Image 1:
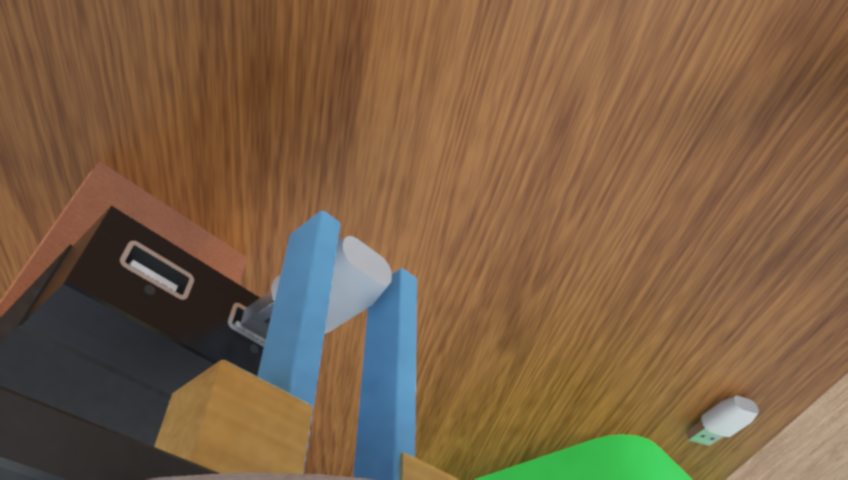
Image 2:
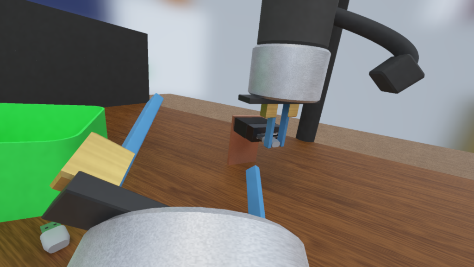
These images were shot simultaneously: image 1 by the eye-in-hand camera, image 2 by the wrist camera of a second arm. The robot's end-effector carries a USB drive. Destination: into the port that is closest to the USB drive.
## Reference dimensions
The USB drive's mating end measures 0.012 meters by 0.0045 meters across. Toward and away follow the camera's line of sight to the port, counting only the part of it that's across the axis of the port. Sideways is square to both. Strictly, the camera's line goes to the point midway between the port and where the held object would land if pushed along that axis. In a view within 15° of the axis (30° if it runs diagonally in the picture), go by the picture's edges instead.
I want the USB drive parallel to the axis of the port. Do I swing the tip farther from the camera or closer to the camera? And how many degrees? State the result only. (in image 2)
0 deg

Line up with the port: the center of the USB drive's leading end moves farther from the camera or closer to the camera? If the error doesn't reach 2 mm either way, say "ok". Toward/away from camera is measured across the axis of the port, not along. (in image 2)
ok

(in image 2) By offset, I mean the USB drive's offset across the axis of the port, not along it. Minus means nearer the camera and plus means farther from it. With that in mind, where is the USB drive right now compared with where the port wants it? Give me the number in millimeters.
-1.0 mm
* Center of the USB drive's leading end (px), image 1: (265, 330)
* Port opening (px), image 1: (258, 329)
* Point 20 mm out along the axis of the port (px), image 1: (320, 286)
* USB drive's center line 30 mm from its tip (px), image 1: (363, 263)
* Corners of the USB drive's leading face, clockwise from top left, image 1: (244, 308), (289, 334), (286, 351), (239, 325)
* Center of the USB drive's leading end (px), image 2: (261, 136)
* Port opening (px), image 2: (261, 136)
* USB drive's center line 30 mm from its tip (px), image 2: (275, 144)
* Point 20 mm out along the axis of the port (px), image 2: (270, 141)
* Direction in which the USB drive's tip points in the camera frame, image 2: [-0.46, -0.33, 0.83]
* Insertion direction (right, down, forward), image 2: [-0.46, -0.33, 0.83]
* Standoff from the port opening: 1.3 mm
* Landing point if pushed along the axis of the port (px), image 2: (260, 135)
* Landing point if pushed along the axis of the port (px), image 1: (261, 333)
